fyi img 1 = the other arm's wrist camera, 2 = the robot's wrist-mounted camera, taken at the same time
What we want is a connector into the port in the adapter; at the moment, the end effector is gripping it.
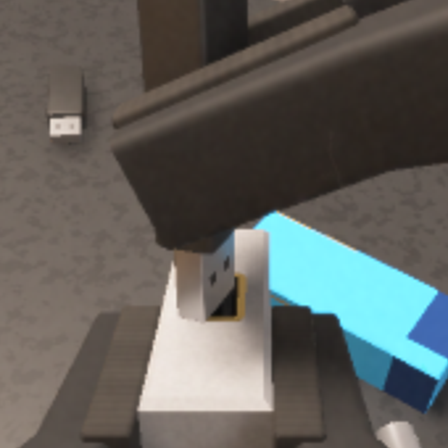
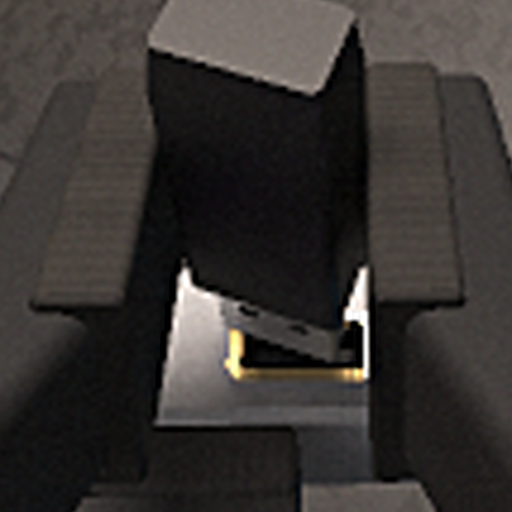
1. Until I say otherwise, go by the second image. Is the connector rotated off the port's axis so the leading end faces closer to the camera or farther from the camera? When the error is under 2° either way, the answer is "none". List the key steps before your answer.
If it were straight, the connector would be seen about 25° from end-on
It's seen about 25° from end-on
Its tail end leans 25 - 25 = 0°
Answer: none

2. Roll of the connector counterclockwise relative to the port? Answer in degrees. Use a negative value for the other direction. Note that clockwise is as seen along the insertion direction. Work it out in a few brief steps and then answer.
Across its leading end, its midline runs from (230, 307) to (340, 343)
Matched to the port, that would run from (226, 325) to (344, 324)
So it's rolled about 20° clockwise
Answer: -20

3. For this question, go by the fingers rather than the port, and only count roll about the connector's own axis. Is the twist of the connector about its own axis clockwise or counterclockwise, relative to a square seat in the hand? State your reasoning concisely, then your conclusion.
Across its leading end, its midline runs from (230, 307) to (340, 343)
Square in the fingers, that would run from (226, 325) to (344, 324)
So it's rolled about 20° clockwise
Answer: Clockwise

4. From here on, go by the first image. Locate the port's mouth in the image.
(221, 296)

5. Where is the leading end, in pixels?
(207, 301)

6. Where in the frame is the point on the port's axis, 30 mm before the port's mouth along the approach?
(215, 106)

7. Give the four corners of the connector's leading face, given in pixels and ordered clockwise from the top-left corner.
(209, 280), (235, 285), (204, 323), (176, 318)

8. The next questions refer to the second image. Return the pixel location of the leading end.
(285, 325)

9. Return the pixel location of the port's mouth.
(303, 345)

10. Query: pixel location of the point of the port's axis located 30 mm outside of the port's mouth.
(289, 194)

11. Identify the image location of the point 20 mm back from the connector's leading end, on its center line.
(274, 230)

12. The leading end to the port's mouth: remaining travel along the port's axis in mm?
0.2 mm

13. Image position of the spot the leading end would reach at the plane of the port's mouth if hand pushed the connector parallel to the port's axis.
(285, 325)

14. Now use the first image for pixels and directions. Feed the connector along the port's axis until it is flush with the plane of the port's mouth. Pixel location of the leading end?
(207, 302)
